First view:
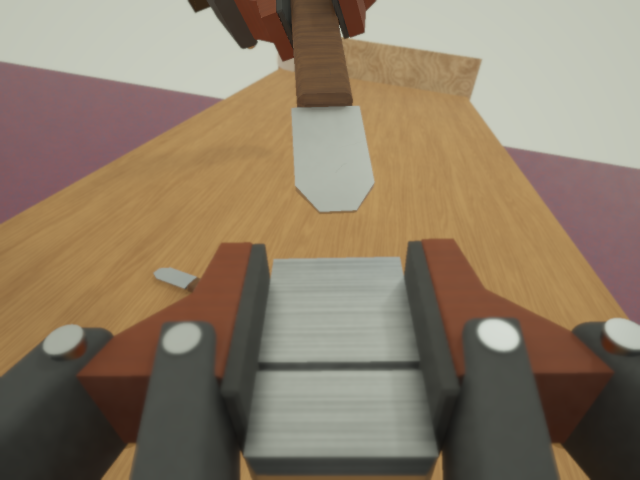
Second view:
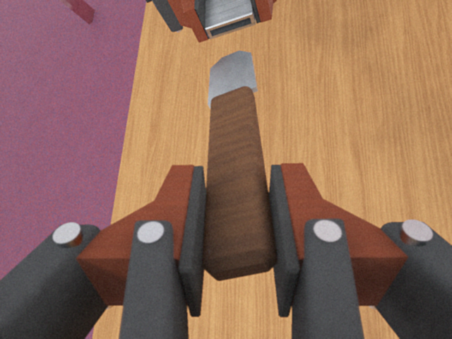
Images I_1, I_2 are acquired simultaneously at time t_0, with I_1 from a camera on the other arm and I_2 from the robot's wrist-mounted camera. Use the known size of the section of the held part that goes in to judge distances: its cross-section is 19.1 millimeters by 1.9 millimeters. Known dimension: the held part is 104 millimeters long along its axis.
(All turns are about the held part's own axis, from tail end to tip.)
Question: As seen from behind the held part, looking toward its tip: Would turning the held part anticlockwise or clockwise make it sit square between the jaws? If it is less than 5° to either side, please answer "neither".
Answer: Clockwise
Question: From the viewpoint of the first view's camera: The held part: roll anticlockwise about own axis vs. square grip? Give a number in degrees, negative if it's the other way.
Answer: -20.1
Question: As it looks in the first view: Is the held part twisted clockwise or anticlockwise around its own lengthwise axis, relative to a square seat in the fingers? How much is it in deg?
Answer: Clockwise, 20.1°
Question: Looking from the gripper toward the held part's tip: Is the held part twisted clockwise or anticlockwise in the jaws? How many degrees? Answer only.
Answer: Anticlockwise, 20.1°
